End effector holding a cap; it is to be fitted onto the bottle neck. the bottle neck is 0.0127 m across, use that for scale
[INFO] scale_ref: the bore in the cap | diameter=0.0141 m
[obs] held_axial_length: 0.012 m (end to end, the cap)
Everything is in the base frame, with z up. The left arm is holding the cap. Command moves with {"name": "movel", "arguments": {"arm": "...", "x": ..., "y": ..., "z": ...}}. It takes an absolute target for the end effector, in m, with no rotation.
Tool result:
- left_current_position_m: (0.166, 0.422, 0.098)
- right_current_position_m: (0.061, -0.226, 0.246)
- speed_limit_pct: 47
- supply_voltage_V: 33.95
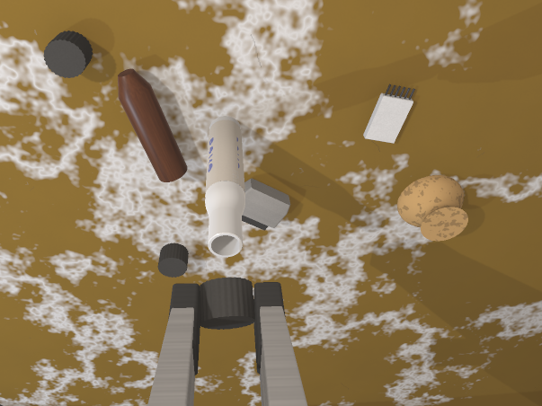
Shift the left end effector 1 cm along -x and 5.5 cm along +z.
{"name": "movel", "arguments": {"arm": "left", "x": 0.156, "y": 0.422, "z": 0.153}}

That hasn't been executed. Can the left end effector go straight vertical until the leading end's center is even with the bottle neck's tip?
{"name": "movel", "arguments": {"arm": "left", "x": 0.166, "y": 0.422, "z": 0.084}}
